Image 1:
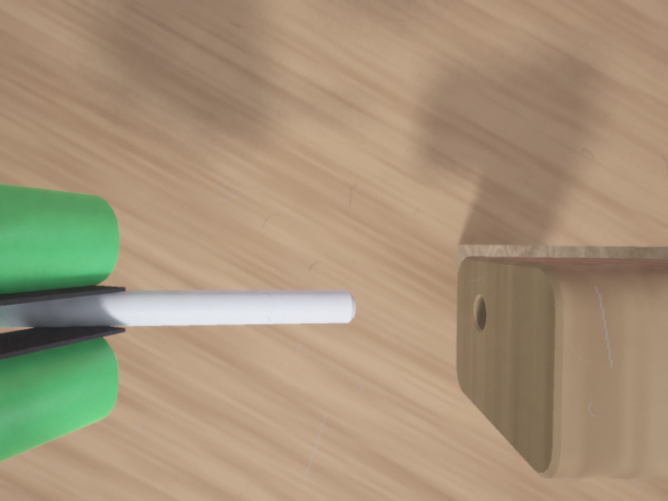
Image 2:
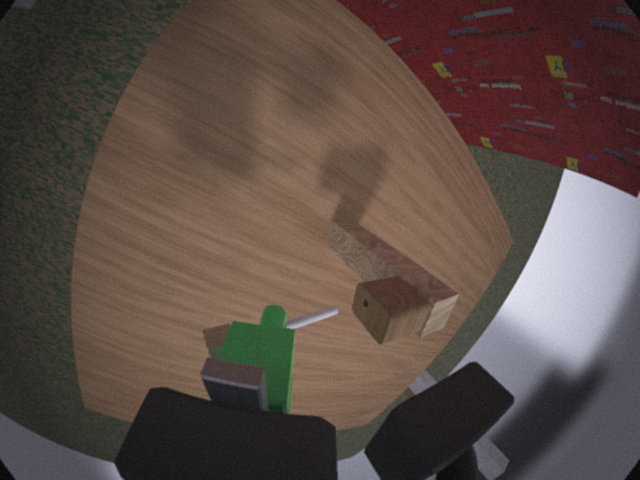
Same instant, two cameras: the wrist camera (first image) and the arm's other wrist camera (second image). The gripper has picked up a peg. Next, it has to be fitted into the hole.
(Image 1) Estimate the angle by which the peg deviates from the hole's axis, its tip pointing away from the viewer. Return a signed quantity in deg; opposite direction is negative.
11.0
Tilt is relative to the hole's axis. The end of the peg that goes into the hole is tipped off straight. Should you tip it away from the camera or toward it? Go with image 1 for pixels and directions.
toward
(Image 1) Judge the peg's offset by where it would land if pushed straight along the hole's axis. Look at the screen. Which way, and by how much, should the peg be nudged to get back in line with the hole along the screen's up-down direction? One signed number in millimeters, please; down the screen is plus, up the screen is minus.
+1 mm
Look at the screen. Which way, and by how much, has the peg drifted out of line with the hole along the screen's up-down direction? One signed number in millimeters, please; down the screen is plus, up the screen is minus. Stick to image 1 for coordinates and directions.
-1 mm
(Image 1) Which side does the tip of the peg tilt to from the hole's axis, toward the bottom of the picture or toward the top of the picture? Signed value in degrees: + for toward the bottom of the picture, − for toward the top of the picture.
-1.0
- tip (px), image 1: (352, 306)
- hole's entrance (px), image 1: (479, 313)
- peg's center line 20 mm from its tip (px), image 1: (224, 307)
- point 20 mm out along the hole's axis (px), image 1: (357, 311)
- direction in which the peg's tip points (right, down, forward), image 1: [0.98, 0.02, 0.21]
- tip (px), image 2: (336, 309)
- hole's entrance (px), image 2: (365, 303)
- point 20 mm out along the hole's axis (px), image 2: (336, 309)
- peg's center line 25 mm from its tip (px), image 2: (298, 322)
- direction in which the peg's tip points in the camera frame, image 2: [0.83, -0.12, 0.55]
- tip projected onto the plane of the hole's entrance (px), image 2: (366, 302)
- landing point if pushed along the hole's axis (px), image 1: (482, 307)
